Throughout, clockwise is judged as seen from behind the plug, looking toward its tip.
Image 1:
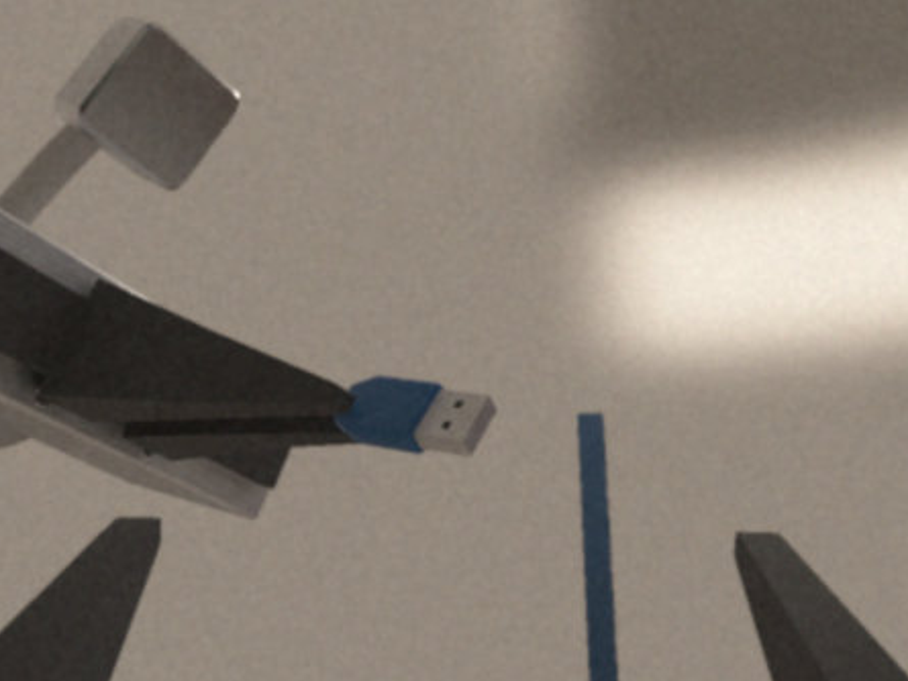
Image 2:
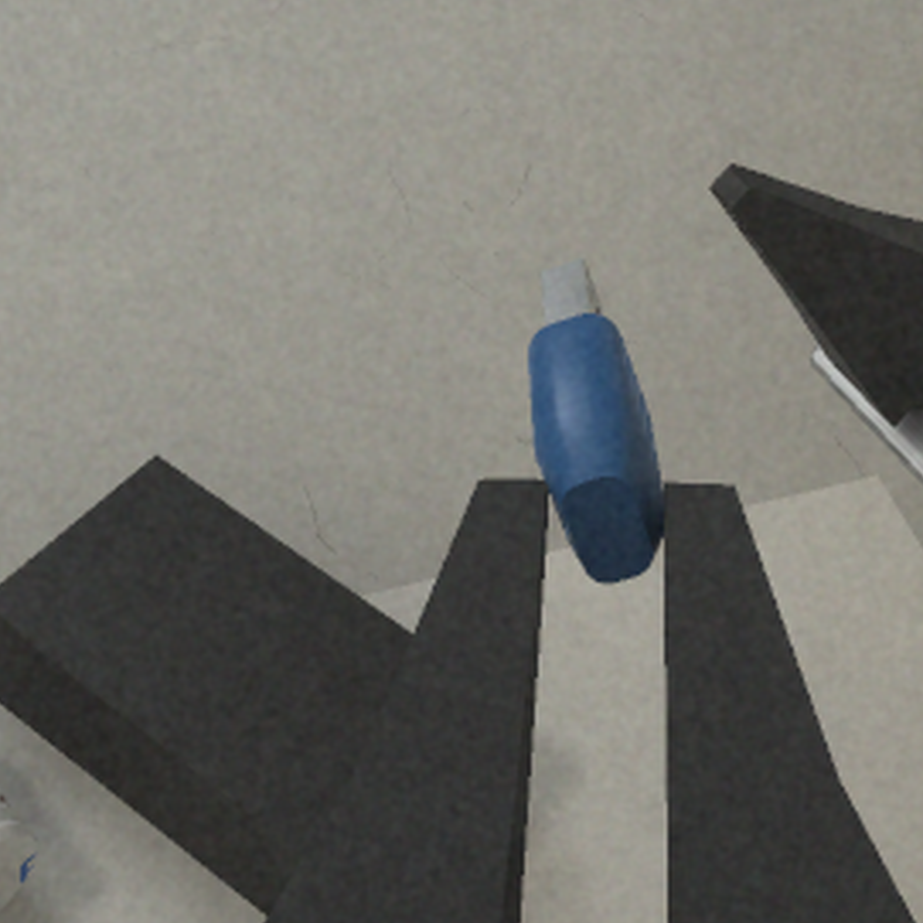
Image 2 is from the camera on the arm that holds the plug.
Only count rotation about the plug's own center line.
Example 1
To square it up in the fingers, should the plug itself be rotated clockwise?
Yes
